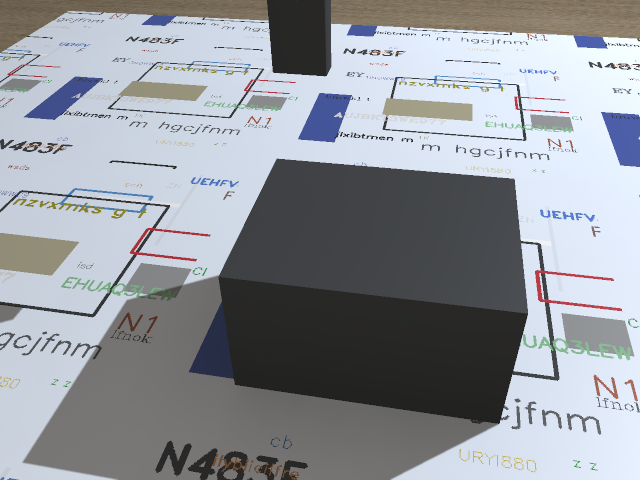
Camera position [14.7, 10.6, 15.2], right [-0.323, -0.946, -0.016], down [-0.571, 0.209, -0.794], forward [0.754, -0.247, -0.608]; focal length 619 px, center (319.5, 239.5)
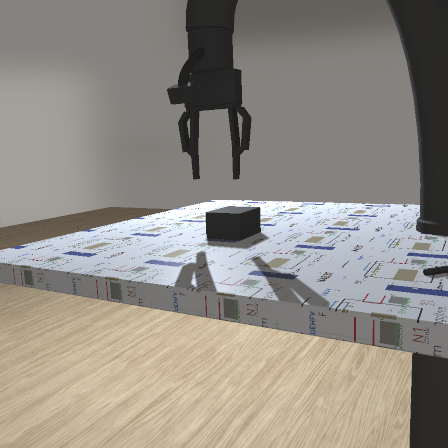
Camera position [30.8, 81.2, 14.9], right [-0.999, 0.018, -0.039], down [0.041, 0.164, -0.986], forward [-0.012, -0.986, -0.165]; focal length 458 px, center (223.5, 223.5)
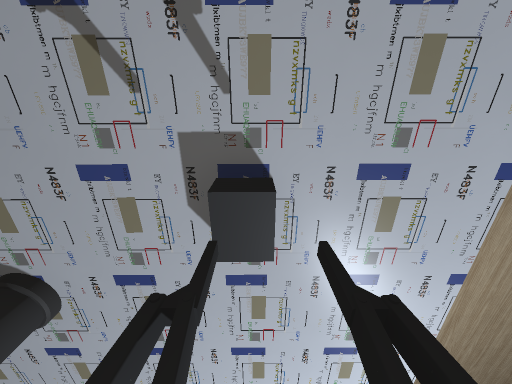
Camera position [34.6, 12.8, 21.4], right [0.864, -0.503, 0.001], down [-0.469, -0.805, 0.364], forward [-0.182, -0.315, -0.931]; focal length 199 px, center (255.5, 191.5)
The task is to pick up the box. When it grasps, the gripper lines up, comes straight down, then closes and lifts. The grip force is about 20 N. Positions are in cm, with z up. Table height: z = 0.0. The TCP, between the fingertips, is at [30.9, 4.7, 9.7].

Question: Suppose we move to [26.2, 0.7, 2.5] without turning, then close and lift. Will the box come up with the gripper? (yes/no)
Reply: yes

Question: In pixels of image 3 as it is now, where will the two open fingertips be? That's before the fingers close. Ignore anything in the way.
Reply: [214, 250] and [275, 251]

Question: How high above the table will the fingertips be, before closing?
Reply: 2.5 cm

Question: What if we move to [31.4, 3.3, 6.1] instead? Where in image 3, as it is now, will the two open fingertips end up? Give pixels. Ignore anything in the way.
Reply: [238, 231] and [317, 232]

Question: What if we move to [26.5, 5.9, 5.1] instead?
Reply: [180, 227] and [255, 228]

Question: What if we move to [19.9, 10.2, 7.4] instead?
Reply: [76, 238] and [161, 238]

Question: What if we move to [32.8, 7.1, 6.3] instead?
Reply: [228, 191] and [315, 191]
